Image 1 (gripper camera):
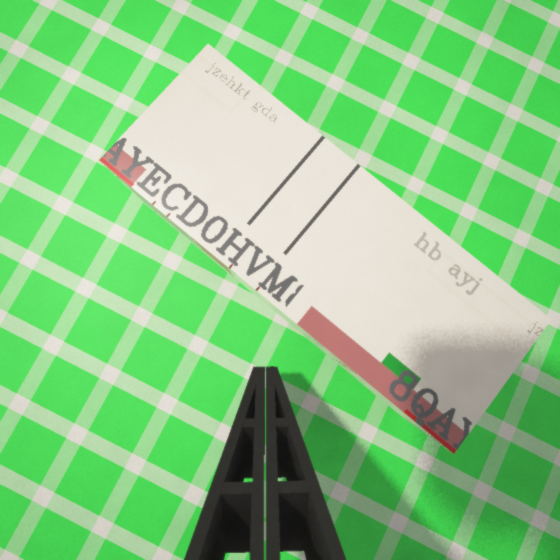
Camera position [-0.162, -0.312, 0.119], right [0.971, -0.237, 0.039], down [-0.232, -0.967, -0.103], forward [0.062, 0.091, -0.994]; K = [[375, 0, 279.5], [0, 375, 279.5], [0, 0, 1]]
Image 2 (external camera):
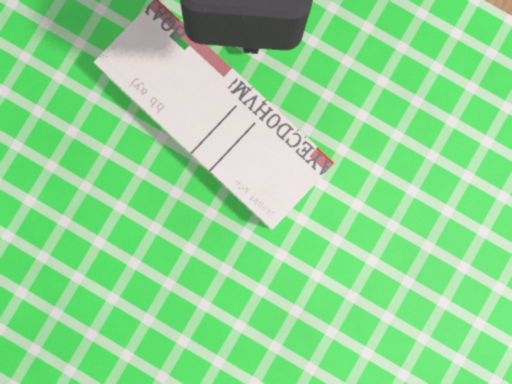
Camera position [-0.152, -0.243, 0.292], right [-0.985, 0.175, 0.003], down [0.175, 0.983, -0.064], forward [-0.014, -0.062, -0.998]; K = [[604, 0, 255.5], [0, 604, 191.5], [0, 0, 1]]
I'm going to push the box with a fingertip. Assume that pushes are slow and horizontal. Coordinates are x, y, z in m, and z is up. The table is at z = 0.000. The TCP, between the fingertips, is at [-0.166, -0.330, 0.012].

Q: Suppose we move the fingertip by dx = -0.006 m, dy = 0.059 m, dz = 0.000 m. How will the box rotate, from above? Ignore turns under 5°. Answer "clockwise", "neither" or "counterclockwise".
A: clockwise

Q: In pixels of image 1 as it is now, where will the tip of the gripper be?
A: [198, 191]
